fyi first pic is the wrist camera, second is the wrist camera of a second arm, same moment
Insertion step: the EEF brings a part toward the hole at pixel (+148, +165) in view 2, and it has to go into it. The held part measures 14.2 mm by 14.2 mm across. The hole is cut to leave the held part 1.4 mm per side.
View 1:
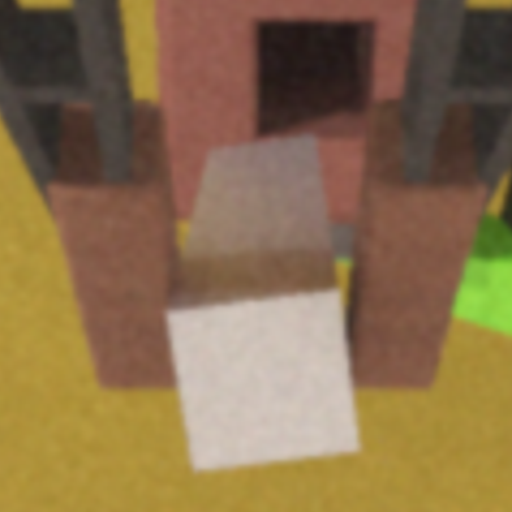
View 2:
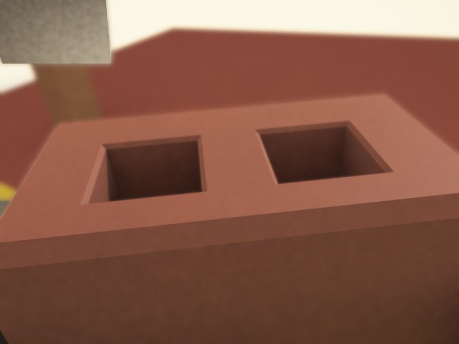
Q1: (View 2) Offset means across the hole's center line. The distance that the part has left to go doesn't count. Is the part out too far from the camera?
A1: Yes
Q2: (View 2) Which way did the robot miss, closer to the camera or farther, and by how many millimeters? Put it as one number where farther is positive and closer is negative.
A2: +8.9 mm
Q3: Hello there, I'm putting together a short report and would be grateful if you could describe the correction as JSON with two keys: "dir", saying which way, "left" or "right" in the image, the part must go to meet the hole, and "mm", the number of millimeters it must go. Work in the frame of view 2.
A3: {"dir": "right", "mm": 8.6}
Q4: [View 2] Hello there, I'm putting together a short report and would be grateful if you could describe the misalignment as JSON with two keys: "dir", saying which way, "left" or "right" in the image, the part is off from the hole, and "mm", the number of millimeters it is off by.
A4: {"dir": "left", "mm": 8.6}
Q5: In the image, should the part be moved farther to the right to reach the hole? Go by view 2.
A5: Yes
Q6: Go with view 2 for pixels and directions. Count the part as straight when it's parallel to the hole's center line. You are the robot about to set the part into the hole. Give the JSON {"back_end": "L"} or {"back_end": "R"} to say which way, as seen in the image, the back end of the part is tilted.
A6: {"back_end": "R"}
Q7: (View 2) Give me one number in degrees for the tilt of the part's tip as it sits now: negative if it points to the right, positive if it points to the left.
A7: +7°
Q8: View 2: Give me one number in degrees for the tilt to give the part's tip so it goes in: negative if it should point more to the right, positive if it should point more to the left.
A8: -7°
